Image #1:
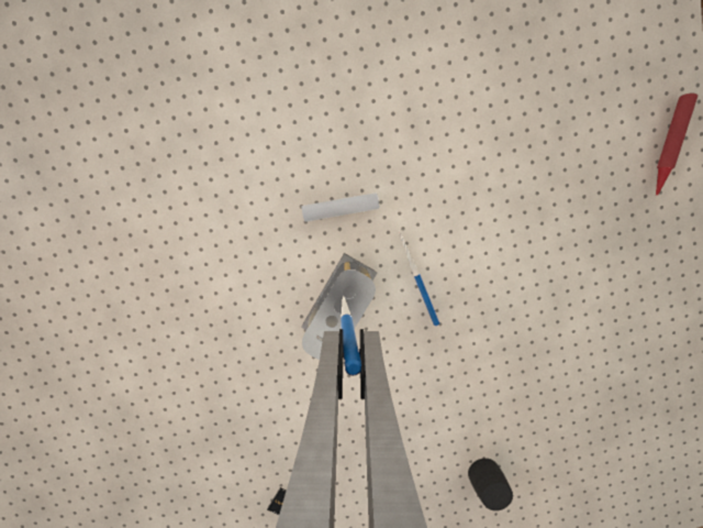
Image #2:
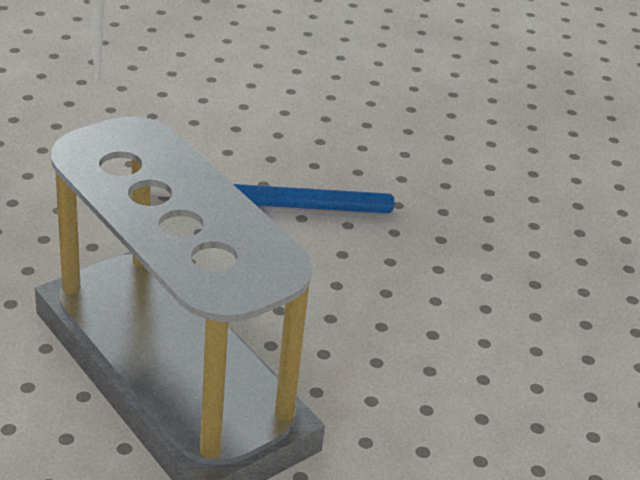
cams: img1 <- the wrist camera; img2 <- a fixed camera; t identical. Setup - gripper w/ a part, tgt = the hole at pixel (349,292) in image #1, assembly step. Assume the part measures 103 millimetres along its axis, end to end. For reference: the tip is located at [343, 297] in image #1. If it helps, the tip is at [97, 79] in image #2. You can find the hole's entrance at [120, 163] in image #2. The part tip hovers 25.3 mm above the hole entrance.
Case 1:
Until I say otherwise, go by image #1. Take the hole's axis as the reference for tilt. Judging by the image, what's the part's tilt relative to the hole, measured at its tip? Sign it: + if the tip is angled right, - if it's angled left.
-2°

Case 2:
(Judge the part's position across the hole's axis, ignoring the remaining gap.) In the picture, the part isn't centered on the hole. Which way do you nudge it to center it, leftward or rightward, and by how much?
Rightward, 4.5 mm

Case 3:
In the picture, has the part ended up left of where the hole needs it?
Yes

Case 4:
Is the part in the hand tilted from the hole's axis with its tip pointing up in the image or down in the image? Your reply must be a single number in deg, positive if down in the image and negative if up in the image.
0

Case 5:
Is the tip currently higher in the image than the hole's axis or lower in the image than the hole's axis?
higher
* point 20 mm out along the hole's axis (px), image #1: [349, 299]
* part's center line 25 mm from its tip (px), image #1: [344, 307]
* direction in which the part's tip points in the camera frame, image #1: [-0.06, -0.16, 0.99]
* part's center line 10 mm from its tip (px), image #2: [97, 40]
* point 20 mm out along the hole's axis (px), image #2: [119, 93]
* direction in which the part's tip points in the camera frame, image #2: [-0.11, 0.79, 0.60]
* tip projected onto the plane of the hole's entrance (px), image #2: [100, 169]
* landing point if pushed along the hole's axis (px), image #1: [343, 289]
